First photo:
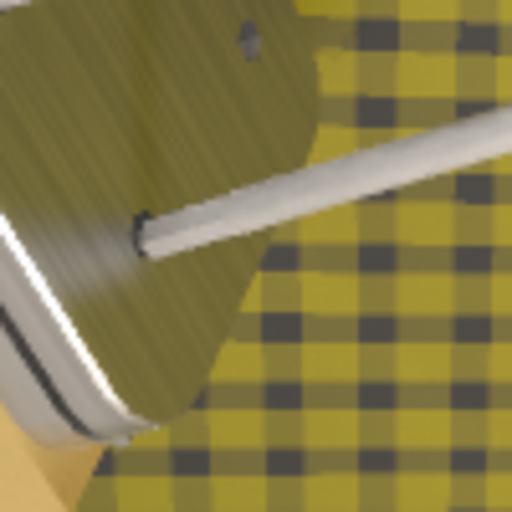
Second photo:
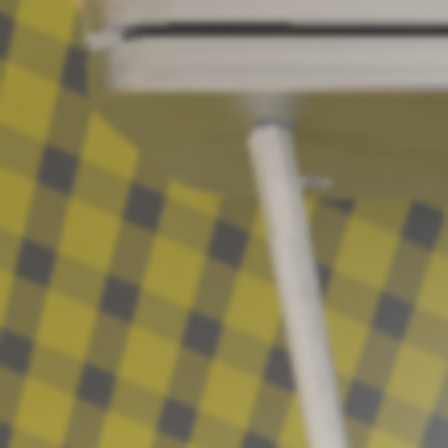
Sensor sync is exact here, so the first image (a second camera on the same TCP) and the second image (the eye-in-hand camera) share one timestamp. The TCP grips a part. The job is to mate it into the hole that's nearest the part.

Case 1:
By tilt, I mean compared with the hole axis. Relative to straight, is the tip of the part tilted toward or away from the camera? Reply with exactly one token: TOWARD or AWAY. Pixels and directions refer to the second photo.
AWAY

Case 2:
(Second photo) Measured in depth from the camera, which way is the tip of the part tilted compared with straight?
Away from the camera

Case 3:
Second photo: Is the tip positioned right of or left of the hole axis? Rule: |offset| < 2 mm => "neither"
neither

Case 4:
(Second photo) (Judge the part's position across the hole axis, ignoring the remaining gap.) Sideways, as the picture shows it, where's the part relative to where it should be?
Too far left

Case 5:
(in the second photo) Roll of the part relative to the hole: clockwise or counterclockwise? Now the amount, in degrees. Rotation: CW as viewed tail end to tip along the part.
Unclear from this view: somewhere between 32.0 degrees clockwise and 5.0 degrees counterclockwise. A closer look or another angle would help.
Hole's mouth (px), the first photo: (144, 234)
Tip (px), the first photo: (154, 238)
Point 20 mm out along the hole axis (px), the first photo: (351, 177)
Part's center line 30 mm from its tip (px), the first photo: (412, 158)
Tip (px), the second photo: (268, 132)
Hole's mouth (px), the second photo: (276, 125)
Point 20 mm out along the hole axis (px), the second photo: (285, 350)
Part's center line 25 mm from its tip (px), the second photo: (319, 397)
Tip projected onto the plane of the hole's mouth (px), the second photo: (268, 125)
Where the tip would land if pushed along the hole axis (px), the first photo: (148, 239)
